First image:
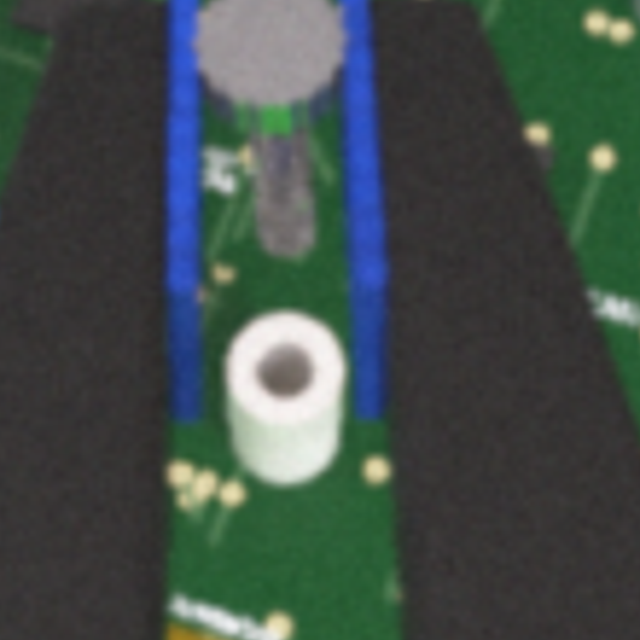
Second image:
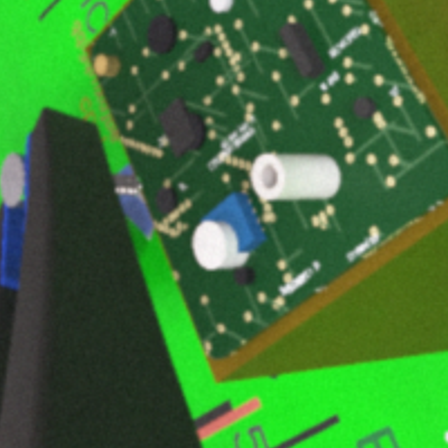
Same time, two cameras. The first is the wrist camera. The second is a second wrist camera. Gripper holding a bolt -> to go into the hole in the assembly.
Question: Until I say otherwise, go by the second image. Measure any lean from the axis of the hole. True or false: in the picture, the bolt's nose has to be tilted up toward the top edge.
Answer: True
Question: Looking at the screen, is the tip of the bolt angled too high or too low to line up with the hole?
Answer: Too low
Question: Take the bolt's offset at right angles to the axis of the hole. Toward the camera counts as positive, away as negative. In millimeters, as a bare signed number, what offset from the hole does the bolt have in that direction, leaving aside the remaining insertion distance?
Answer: 1.5
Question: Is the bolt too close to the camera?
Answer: Yes.
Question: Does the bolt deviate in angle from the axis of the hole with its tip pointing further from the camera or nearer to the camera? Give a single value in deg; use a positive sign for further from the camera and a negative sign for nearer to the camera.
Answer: -7
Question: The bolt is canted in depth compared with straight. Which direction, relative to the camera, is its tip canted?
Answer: Toward the camera
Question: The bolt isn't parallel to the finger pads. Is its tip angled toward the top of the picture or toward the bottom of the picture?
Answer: Up
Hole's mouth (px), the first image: (285, 368)
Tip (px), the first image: (287, 234)
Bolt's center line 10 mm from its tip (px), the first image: (279, 141)
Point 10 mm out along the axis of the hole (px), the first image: (286, 315)
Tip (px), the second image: (135, 185)
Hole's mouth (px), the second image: (267, 176)
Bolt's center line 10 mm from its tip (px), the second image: (74, 182)
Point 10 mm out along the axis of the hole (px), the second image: (221, 176)
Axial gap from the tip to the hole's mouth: 28.6 mm
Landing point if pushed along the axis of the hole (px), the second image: (275, 184)
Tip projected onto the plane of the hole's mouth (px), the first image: (285, 399)
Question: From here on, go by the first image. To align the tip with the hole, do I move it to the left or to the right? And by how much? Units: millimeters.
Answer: 0.0 mm
